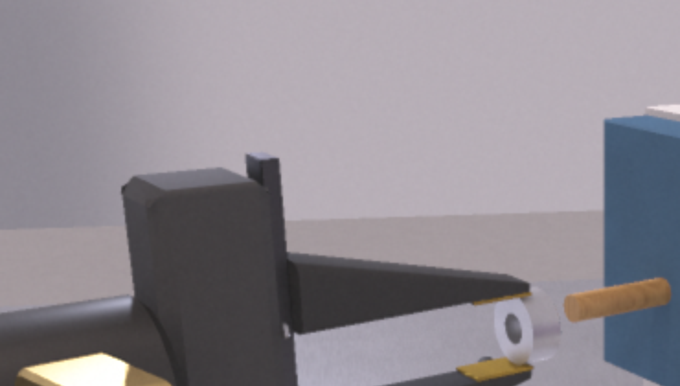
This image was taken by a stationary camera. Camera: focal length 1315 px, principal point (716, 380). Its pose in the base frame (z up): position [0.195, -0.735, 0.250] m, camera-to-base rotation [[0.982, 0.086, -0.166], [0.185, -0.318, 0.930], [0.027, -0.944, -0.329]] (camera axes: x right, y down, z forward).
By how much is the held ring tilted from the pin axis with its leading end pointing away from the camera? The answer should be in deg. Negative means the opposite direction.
0
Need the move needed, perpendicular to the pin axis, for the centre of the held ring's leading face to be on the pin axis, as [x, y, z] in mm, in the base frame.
[-6.7, 5.4, 0.2]
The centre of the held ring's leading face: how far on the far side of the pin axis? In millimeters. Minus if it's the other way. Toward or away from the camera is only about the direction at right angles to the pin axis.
-8.1
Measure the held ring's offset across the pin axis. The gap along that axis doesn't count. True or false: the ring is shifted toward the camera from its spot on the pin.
True
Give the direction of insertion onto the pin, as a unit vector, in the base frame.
[0.63, 0.78, 0.00]
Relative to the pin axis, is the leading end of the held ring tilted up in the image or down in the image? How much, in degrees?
0 degrees
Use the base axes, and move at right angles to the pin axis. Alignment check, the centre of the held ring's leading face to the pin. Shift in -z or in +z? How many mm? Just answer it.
+z, 0.2 mm
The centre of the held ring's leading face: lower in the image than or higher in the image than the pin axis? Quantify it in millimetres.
Lower, 3.1 mm
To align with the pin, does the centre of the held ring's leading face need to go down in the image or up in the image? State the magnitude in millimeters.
Up, 3.1 mm
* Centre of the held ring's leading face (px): (541, 323)
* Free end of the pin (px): (571, 308)
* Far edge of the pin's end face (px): (564, 310)
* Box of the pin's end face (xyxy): [563, 294, 579, 322]
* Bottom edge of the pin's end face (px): (574, 322)
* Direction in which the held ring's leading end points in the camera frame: [0.76, -0.19, 0.62]
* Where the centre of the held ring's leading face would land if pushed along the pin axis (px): (585, 314)
